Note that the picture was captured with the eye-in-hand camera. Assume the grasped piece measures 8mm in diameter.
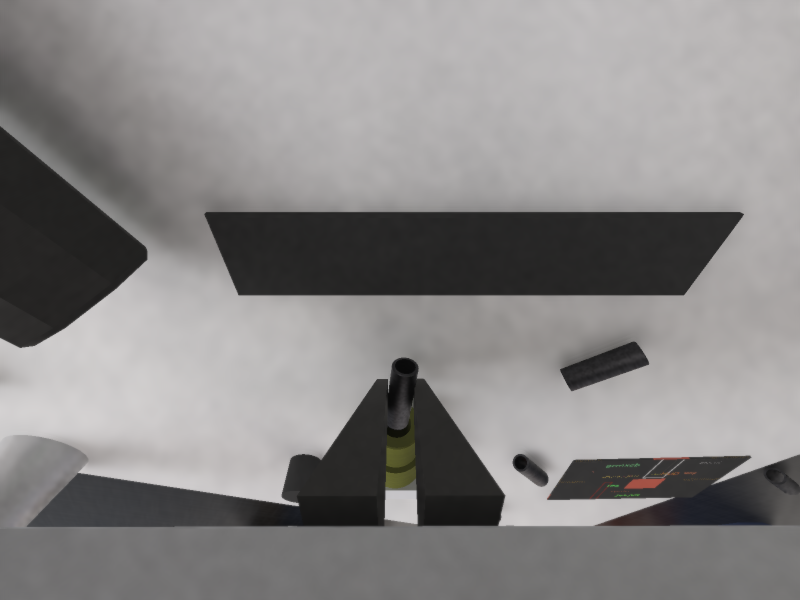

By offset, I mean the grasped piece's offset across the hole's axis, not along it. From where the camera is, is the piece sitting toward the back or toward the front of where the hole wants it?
front
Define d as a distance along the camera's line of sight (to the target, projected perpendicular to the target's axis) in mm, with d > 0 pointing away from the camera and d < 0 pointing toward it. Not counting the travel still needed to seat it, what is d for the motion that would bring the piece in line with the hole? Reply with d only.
3.0
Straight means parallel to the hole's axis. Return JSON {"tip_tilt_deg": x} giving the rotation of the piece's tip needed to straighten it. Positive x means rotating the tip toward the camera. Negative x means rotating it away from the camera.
{"tip_tilt_deg": -8}
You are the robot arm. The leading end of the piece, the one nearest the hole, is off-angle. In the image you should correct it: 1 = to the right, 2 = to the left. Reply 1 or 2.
1
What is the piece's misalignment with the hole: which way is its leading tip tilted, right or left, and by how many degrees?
Left, 4 degrees
